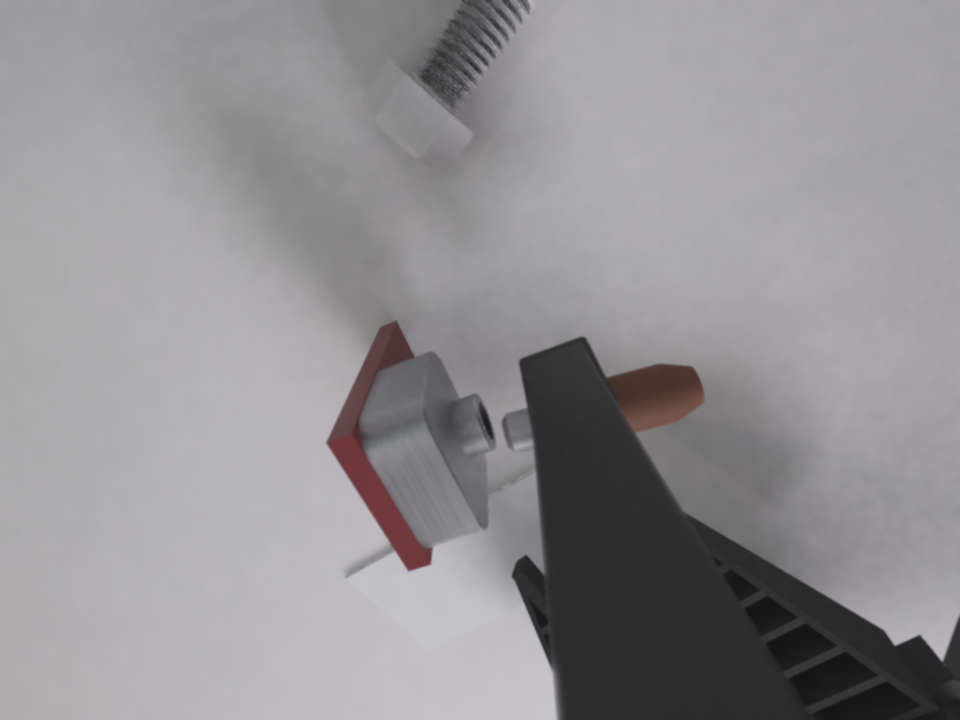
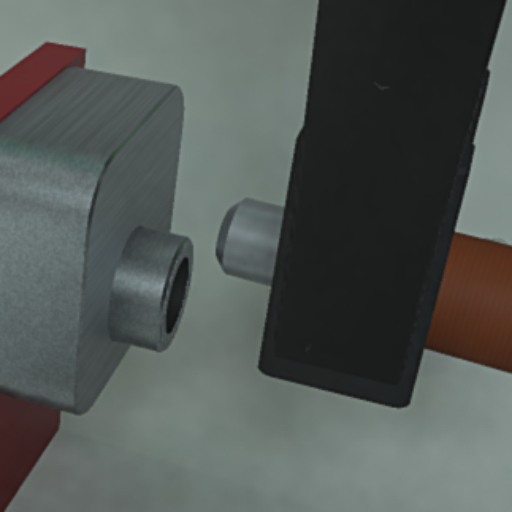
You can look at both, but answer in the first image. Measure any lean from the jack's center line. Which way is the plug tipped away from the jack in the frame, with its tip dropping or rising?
rising
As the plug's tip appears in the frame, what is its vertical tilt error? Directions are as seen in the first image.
Tip tilted up
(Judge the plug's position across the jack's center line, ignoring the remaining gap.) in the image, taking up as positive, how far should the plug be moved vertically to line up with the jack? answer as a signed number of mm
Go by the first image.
+5.1 mm
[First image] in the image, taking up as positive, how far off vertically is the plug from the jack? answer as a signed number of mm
-5.1 mm
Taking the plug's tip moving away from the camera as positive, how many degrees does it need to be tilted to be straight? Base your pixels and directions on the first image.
3°
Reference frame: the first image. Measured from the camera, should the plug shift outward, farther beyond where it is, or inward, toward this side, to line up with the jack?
Outward
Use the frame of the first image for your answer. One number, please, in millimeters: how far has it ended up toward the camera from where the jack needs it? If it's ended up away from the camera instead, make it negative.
+9.4 mm
